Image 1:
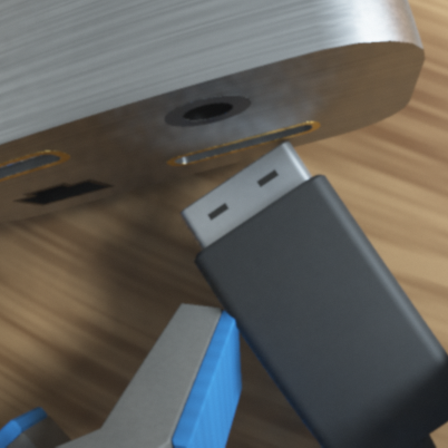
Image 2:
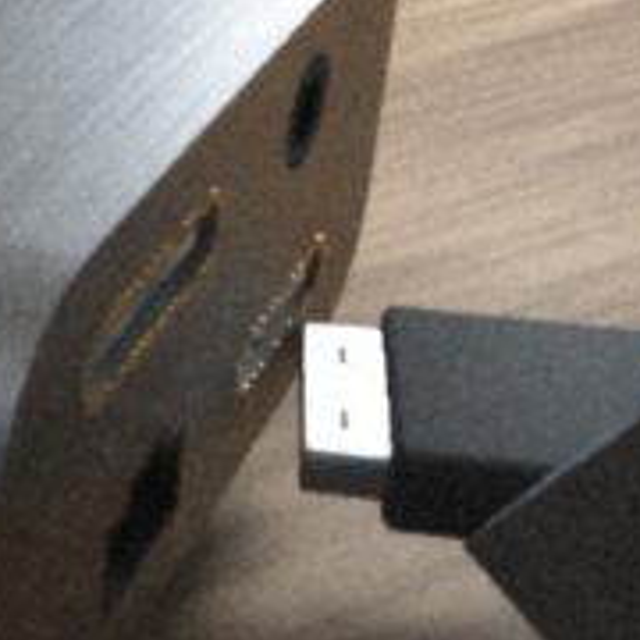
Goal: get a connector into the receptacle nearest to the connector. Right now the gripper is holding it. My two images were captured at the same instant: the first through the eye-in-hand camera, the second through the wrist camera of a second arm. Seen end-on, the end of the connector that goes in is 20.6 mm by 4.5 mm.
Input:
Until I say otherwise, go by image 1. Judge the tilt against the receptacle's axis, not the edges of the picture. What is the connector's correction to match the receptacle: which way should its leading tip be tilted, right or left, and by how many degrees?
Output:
Right, 19 degrees
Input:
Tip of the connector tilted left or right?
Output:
Left
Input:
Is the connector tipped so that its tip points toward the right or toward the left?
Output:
Its tip points toward the left.
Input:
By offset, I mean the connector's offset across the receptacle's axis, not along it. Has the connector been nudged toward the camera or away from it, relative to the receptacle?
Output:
Away from it
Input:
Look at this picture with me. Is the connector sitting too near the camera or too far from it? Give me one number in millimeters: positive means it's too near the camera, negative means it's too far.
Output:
-6.3 mm
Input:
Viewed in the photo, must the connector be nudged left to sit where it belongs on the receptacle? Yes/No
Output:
No
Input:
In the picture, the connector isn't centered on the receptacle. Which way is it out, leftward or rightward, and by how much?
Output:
Leftward, 2.5 mm
